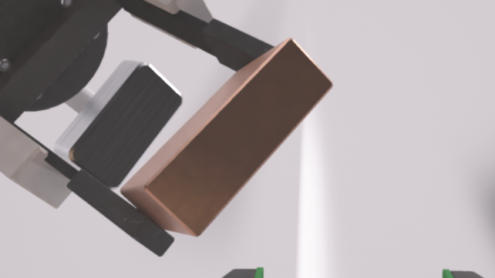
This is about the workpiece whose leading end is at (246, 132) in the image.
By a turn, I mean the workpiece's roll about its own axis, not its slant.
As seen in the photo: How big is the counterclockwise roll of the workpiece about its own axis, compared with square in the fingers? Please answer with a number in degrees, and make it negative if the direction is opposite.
-5
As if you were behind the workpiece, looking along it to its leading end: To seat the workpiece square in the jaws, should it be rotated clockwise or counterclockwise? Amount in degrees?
5° clockwise
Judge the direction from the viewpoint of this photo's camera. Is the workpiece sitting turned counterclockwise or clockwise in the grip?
Clockwise
